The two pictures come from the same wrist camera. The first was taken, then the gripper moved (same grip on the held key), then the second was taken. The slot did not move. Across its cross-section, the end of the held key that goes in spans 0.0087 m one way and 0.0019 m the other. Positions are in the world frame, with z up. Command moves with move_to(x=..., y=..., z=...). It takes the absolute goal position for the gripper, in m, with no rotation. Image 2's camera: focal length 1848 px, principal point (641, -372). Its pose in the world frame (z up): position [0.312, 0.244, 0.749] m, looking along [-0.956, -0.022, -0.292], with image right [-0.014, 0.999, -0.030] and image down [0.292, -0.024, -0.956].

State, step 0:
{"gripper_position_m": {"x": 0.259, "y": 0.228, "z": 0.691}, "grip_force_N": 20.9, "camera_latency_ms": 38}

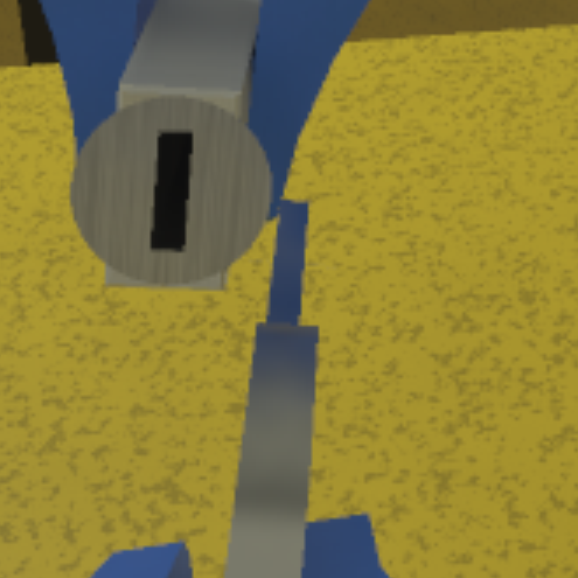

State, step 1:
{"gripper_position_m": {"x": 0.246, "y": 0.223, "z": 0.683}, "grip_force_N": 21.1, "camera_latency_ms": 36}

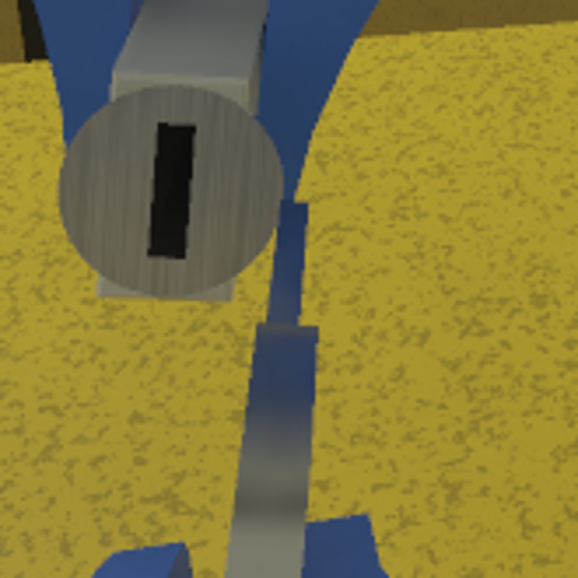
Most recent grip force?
21.1 N
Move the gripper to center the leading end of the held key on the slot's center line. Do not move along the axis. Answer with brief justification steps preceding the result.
Now at {"x": 0.246, "y": 0.223, "z": 0.683}
Move by {"x": 0.000, "y": -0.007, "z": 0.004}
x: 0.246 + 0.000 = 0.246
y: 0.223 - 0.007 = 0.216
z: 0.683 + 0.004 = 0.687
=> move_to(x=0.246, y=0.216, z=0.687)
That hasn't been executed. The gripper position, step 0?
{"x": 0.259, "y": 0.228, "z": 0.691}
